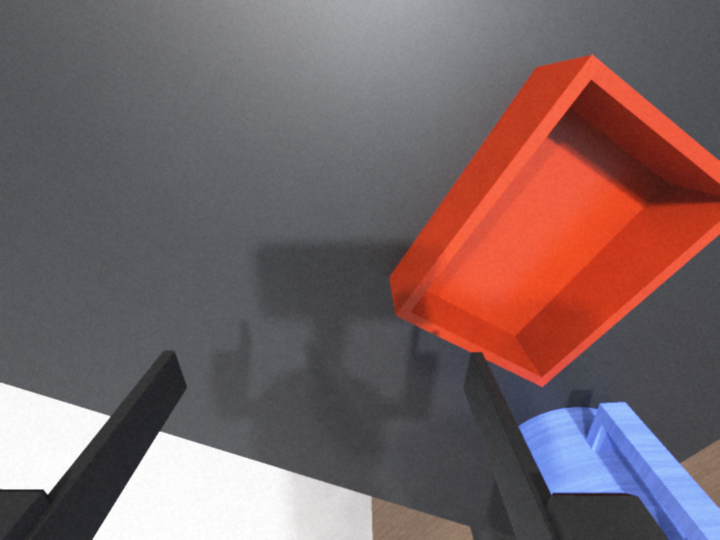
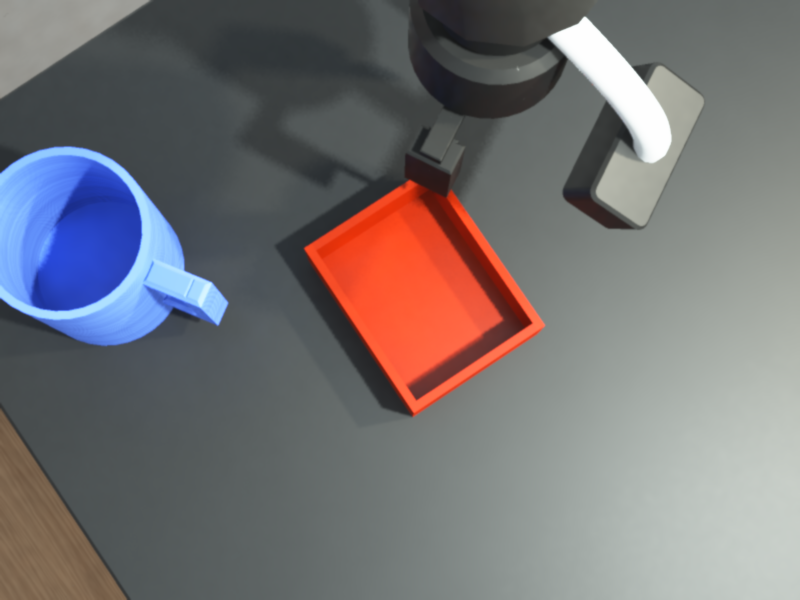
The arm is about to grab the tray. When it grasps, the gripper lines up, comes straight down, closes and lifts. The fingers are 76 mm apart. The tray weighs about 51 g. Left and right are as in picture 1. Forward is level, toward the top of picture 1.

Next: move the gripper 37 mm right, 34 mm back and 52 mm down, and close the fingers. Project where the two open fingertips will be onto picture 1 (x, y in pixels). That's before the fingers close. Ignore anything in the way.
(337, 341) and (501, 341)

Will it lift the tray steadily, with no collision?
No.
